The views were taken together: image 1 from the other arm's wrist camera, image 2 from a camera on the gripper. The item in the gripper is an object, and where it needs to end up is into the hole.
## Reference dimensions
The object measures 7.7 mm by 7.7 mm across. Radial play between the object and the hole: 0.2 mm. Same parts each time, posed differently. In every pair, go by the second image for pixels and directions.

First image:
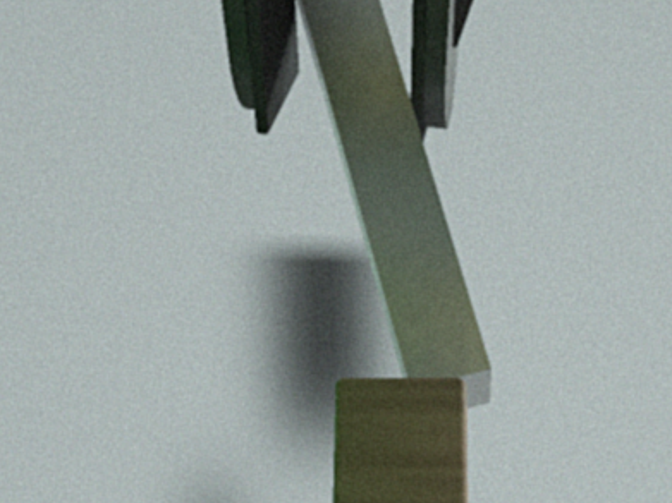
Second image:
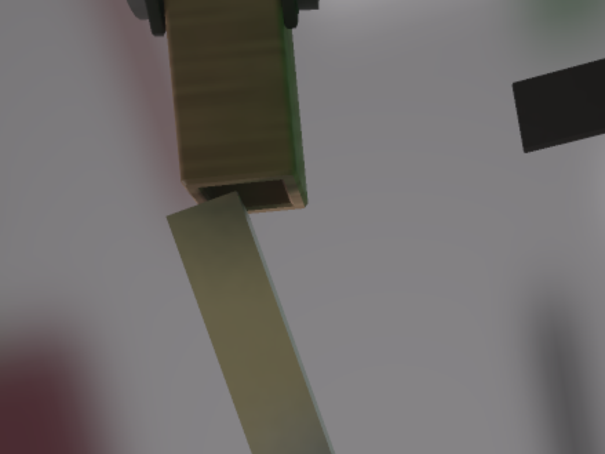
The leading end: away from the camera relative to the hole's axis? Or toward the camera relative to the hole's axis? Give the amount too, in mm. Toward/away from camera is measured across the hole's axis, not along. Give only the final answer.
away, 1.7 mm

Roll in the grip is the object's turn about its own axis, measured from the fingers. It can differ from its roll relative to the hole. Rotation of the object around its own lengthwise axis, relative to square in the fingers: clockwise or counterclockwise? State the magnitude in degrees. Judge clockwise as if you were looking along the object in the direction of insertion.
clockwise, 1°
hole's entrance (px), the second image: [248, 197]

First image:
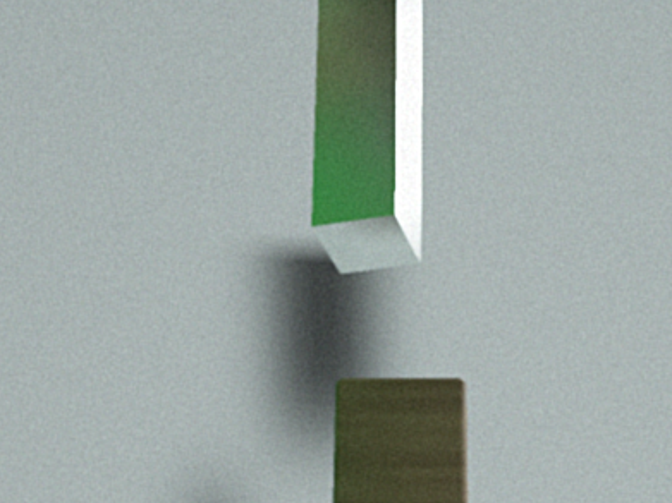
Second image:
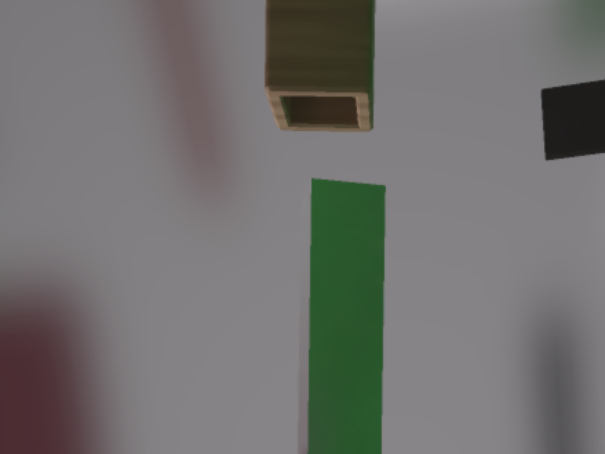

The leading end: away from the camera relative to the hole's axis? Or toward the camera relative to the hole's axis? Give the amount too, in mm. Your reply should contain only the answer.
toward, 8.2 mm
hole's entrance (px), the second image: [321, 112]

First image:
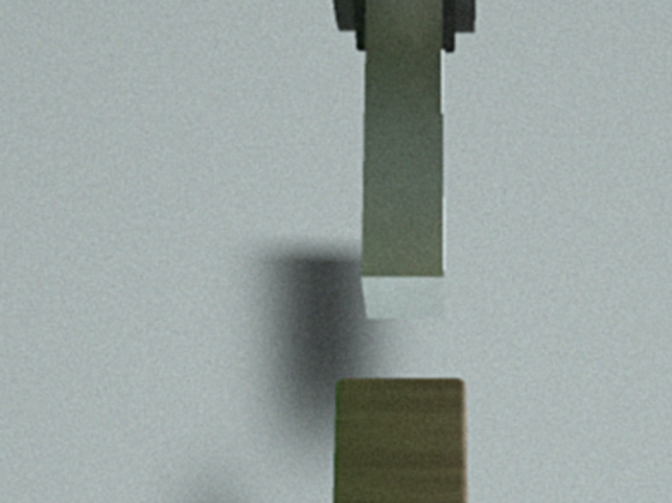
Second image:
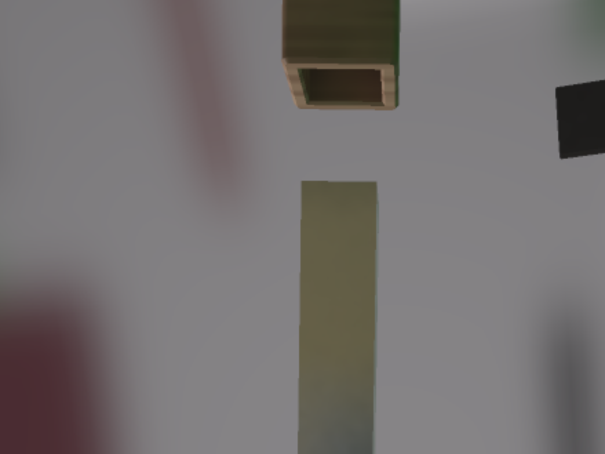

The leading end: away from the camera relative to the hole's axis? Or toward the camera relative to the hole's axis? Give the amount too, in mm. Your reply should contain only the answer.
0.0 mm
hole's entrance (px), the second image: [343, 88]

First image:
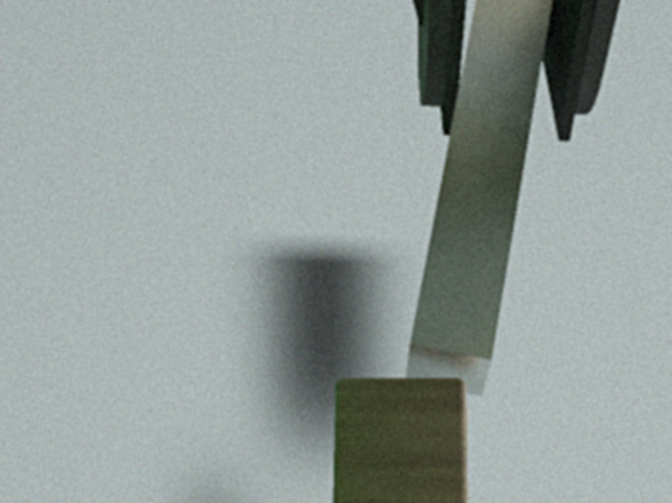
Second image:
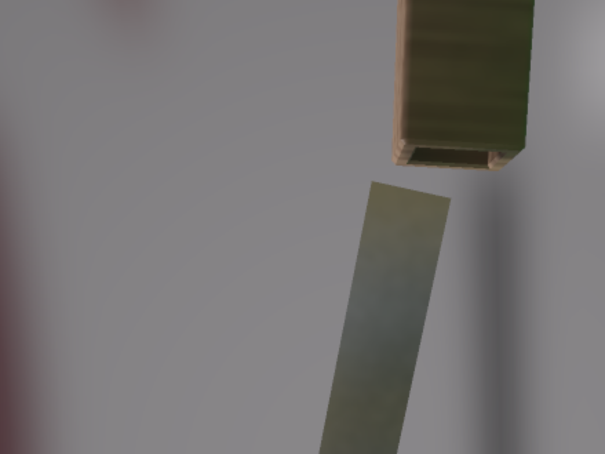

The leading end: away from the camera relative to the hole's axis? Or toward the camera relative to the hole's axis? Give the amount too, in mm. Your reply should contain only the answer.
0.0 mm

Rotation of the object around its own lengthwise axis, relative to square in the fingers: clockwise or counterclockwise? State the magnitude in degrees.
0°
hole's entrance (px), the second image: [454, 158]

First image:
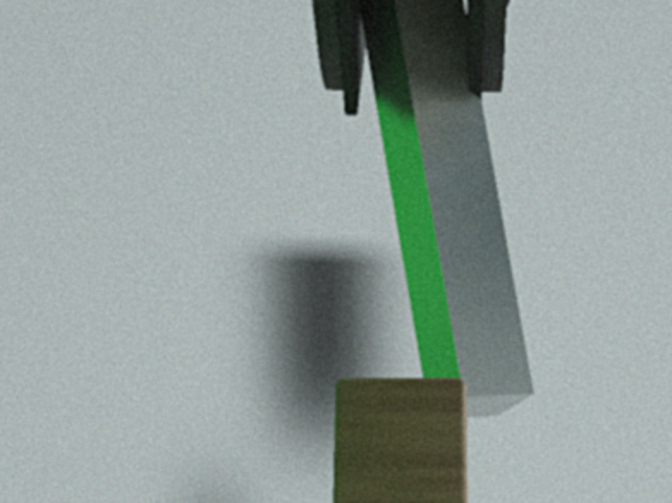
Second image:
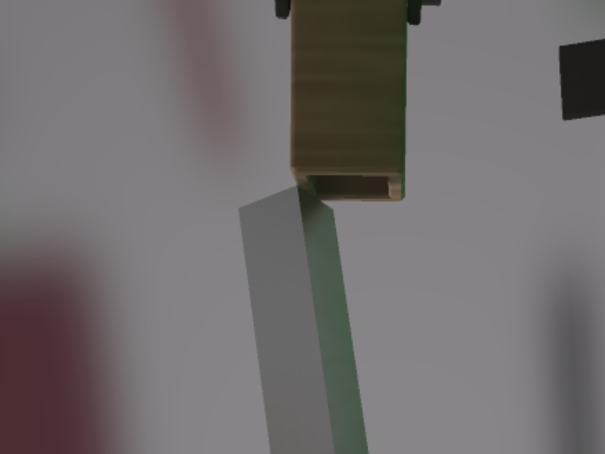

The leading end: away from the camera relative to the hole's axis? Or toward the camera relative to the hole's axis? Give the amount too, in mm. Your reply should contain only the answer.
away, 4.5 mm
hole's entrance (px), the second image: [350, 187]
